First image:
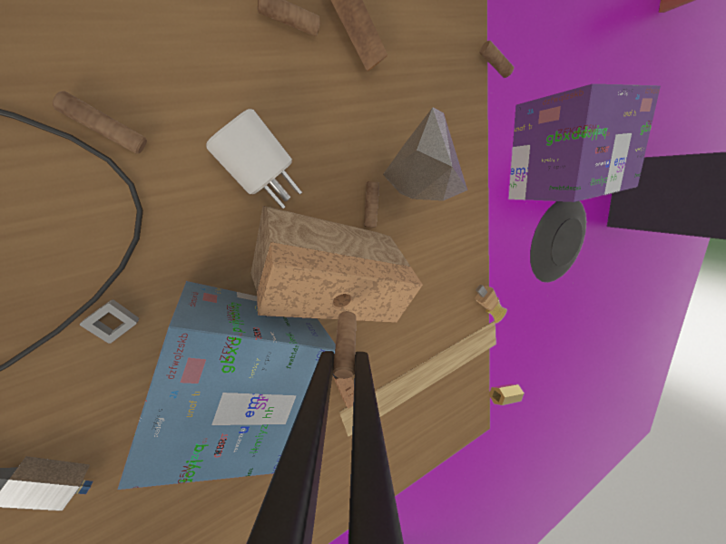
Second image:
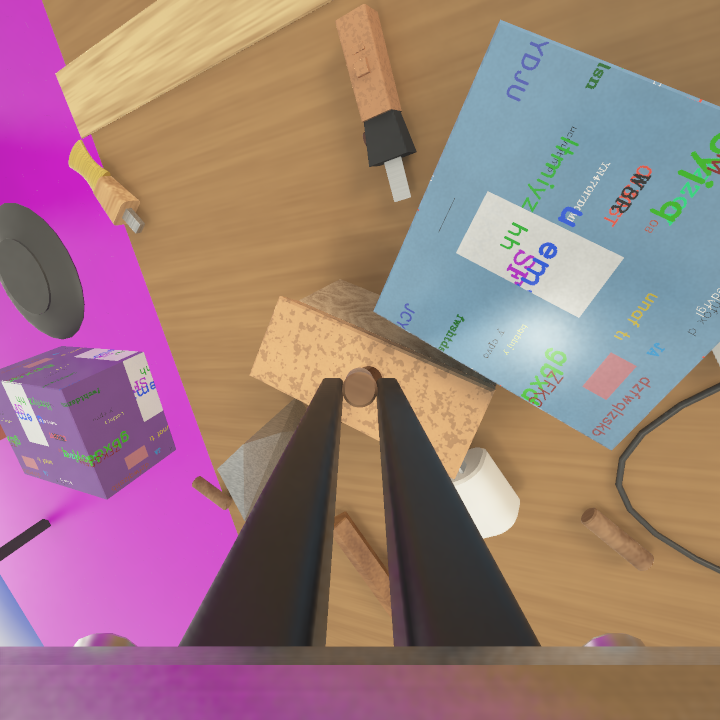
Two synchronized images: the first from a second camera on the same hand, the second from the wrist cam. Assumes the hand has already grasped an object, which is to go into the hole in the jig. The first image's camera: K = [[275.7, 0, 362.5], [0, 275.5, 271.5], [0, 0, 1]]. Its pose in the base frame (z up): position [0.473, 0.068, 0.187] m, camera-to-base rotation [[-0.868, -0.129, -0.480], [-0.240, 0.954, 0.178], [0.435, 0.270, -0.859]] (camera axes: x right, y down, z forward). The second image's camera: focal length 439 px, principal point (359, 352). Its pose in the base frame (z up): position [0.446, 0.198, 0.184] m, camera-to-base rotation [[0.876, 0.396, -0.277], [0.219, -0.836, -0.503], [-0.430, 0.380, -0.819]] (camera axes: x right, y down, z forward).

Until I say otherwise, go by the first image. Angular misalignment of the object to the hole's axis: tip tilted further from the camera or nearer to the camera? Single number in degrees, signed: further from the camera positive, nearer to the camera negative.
4
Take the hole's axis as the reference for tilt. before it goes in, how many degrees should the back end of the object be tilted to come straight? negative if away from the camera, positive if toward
-4°
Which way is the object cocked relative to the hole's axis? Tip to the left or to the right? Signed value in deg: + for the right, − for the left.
17
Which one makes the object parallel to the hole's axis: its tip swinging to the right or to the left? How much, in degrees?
17° left
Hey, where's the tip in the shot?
(347, 316)
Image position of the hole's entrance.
(342, 301)
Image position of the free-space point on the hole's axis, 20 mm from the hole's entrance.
(352, 331)
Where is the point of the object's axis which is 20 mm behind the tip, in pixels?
(345, 350)
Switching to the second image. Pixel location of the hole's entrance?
(367, 380)
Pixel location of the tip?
(359, 381)
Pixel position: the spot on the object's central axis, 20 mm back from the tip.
(359, 386)
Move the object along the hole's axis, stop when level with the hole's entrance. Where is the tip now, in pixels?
(367, 379)
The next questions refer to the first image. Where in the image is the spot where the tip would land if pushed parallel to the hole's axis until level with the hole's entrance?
(342, 302)
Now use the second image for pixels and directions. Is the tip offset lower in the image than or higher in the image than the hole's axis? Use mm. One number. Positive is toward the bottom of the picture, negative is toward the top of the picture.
-0.3
